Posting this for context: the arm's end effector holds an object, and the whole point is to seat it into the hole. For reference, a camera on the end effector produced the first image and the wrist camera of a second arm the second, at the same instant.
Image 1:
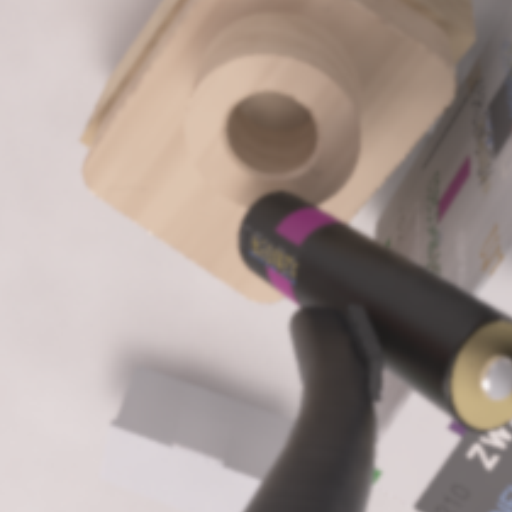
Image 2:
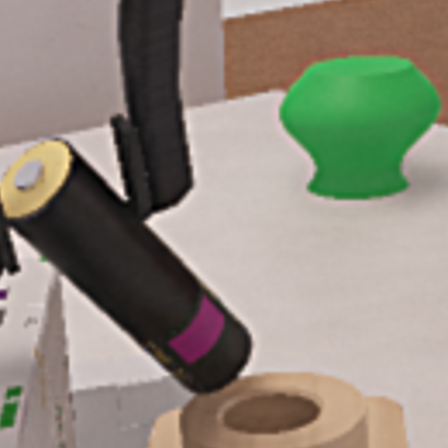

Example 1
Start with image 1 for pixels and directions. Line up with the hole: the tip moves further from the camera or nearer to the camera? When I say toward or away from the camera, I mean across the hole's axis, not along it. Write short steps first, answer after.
Image 1: tip at (274, 233), hole at (271, 135)
Image 2: tip at (215, 357), hole at (270, 410)
Let g be the gap along the axis, d the offset away from image 1's camera, and s the offset to the right in image 1
s ≈ 2.6 mm
In image 1 it looks 15.2 mm out along the axis: 0.49 g + 0.87 d - 0.01 s = 15.2
In image 2 it looks 9.5 mm out along the axis: 0.9 g + 0.4 d - 0.16 s = 9.5
Solving: g = 4.3 mm, d = 15.1 mm
=> Nearer
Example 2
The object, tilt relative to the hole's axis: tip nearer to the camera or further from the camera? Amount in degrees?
18° further
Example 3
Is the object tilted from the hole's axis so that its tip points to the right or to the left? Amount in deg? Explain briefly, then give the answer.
Tip at (274, 233)
50 mm back along its center line: (494, 375)
If it were straight, that would be at (244, 473)
The difference has a component of 241.9 px to the right
At about 8.69 px/mm, that's 241.9 / 8.69 = 27.8 mm
Its back end leans asin(27.8 / 50) = 34° that way, so its tip points to the left
=> 34° left
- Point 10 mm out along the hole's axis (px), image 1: (266, 167)
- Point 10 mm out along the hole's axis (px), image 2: (264, 351)
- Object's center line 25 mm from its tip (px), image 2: (132, 276)
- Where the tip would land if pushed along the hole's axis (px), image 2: (218, 380)
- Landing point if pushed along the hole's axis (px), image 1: (276, 218)
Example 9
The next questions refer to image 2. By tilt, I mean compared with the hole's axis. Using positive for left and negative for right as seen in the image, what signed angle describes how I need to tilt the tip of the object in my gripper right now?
26°
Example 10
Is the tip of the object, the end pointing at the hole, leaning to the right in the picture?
Yes
